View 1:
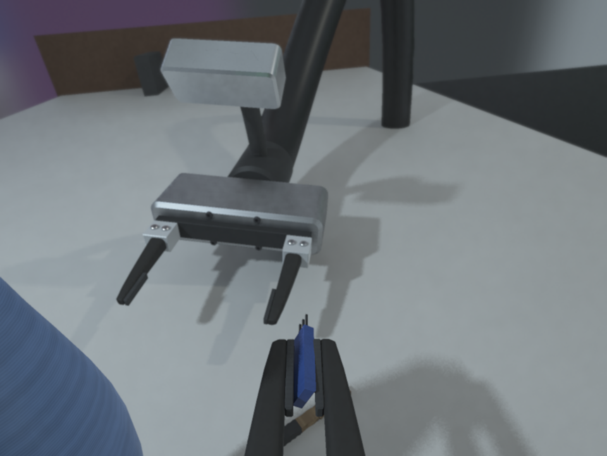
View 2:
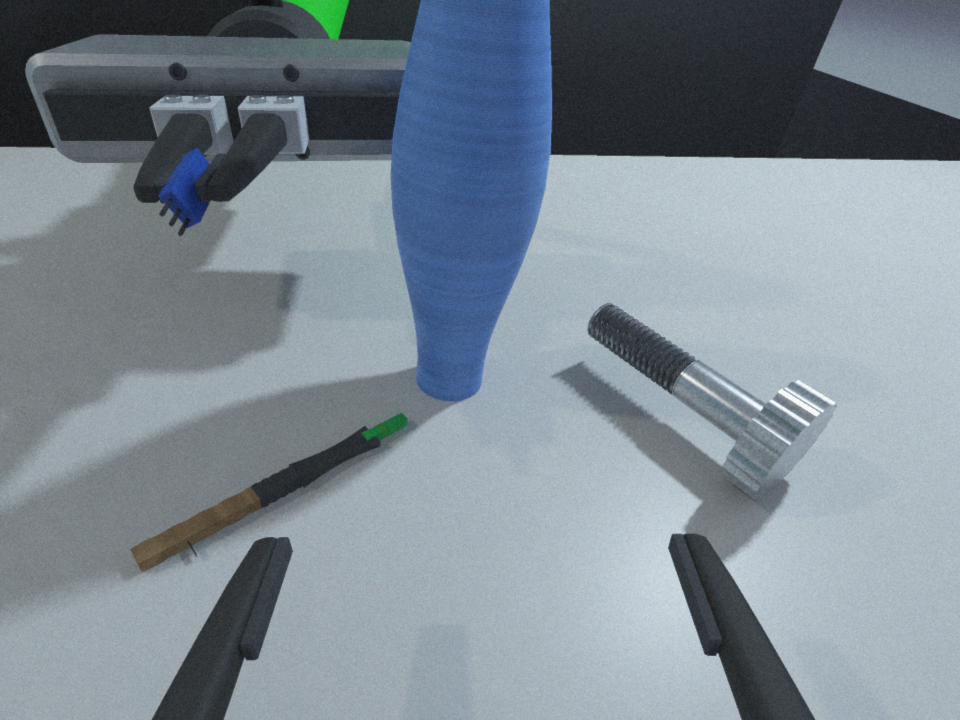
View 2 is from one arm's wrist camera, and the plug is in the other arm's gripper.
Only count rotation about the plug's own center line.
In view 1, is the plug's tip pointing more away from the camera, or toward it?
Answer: away
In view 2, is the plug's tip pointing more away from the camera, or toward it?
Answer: toward
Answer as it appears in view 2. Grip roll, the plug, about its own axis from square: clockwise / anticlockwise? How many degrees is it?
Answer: 26° anticlockwise
